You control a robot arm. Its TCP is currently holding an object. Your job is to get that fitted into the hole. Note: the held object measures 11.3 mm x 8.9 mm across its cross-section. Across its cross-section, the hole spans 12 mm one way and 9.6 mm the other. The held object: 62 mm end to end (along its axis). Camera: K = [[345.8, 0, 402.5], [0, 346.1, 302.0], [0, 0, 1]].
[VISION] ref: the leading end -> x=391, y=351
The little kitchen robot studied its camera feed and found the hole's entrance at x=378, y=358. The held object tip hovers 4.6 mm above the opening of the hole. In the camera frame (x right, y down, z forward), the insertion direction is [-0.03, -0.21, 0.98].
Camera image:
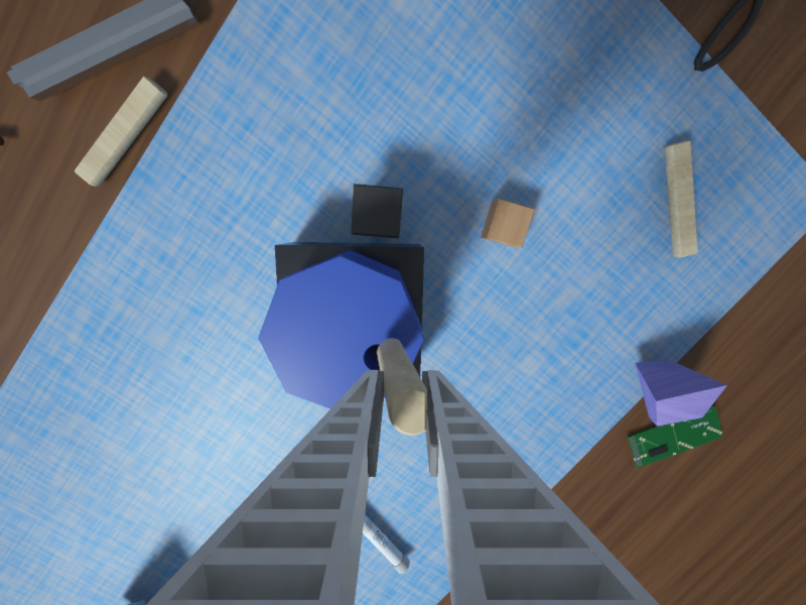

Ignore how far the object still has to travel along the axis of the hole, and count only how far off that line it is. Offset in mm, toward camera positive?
4.7 mm
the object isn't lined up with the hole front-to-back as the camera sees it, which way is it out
forward, toward the camera
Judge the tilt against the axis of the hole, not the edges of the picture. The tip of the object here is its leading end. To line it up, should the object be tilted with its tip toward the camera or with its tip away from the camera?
Tilt it 8° with its tip toward the camera.
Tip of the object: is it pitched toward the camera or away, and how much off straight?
Away, 8°
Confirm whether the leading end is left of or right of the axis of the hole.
right
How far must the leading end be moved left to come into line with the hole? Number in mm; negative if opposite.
5.3
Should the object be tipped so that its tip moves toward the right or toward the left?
Its tip should move toward the right.
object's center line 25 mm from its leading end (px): x=397, y=368
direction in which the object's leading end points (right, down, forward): [-0.11, -0.07, 0.99]
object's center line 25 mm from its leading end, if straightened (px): x=391, y=378
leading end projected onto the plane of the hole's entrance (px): x=391, y=348
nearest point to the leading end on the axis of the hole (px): x=377, y=362
